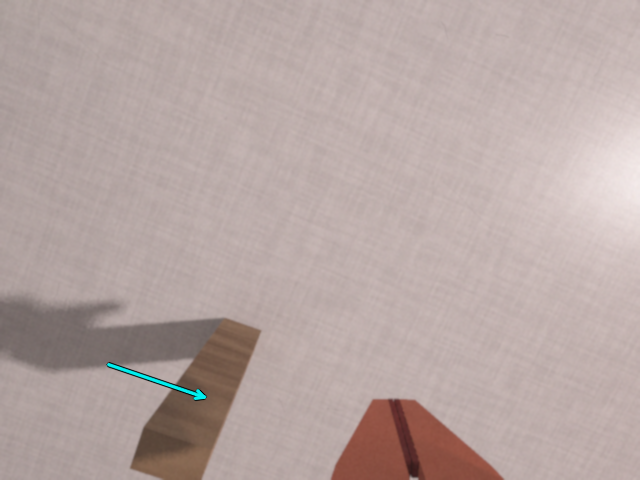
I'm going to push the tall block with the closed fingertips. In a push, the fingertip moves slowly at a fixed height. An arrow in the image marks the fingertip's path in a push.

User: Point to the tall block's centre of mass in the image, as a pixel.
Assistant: [215, 378]

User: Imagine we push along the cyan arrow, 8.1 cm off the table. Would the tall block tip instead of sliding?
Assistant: Yes.
